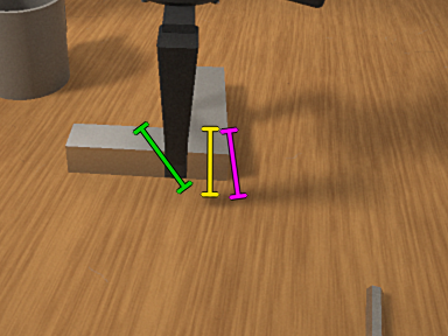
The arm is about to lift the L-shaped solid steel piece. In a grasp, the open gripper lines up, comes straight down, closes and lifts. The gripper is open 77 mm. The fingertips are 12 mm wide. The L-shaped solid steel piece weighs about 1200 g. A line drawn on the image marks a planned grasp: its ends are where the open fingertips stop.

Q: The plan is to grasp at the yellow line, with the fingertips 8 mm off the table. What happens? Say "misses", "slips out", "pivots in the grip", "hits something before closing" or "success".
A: hits something before closing
